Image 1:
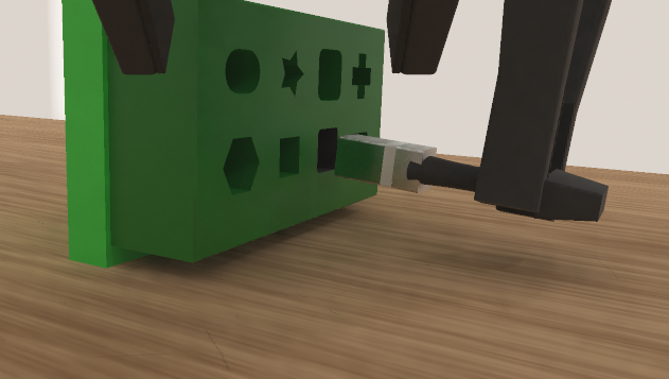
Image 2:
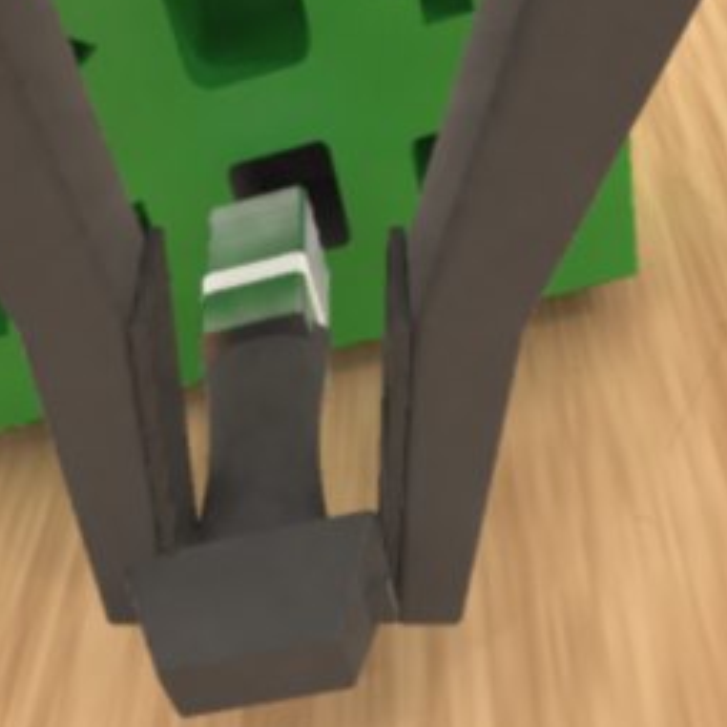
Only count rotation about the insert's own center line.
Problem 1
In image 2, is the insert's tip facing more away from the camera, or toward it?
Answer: Away
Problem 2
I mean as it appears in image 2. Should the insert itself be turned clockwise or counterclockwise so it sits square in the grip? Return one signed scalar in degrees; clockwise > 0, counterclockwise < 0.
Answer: 14
